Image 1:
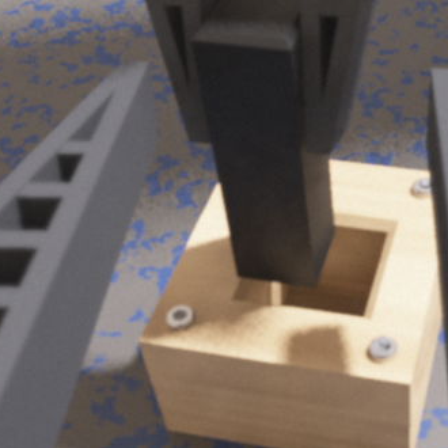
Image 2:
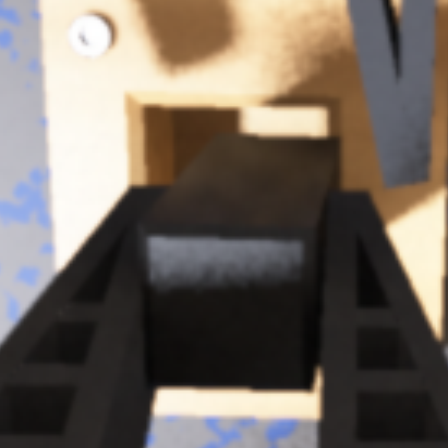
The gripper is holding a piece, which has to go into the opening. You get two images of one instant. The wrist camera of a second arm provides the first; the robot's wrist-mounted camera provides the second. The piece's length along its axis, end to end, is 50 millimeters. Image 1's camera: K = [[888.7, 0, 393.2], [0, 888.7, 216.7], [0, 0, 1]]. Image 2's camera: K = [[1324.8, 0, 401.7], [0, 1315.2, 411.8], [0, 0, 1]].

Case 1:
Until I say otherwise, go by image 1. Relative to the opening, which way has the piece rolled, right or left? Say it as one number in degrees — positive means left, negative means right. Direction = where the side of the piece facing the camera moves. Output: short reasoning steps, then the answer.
Across its tip, its midline runs from (255, 253) to (320, 262)
Matched to the opening, that would run from (255, 253) to (320, 262)
So it's rolled about 0°
Answer: 0
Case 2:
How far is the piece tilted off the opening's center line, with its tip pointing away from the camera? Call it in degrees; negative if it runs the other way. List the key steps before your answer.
If it were straight, the piece would be seen about 44° from end-on
It's seen about 44° from end-on
Its back end leans 44 - 44 = 0°
Answer: 0
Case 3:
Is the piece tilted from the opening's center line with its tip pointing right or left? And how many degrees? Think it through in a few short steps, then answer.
Tip at (288, 257)
50 mm back along its center line: (255, 14)
If it were straight, that would be at (255, 14)
The difference has a component of 0.0 px right
At about 7.11 px/mm, that's 0.0 / 7.11 = 0.0 mm
Its back end leans asin(0.0 / 50) = 0° that way
Answer: 0°
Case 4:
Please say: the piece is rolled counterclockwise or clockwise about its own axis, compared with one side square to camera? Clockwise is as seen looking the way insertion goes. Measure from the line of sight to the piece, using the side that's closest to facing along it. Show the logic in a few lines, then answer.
Across its tip, its midline runs from (255, 253) to (320, 262)
Square to the camera, that would run from (253, 262) to (321, 253)
So it's rolled about 22° clockwise
Answer: Clockwise
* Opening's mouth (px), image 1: (318, 258)
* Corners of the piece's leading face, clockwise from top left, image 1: (265, 229), (329, 238), (312, 287), (244, 277)
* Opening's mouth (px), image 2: (234, 200)
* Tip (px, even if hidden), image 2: (280, 194)
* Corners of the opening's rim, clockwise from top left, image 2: (139, 106), (326, 111), (325, 291), (146, 286)
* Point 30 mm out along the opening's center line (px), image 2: (197, 262)
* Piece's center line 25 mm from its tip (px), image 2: (258, 242)
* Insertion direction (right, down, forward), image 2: [0.00, -0.35, 0.94]
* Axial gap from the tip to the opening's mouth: 0.1 mm
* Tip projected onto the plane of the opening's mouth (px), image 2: (281, 194)
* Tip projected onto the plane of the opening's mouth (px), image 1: (288, 258)
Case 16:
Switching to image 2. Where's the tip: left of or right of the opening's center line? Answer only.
Right
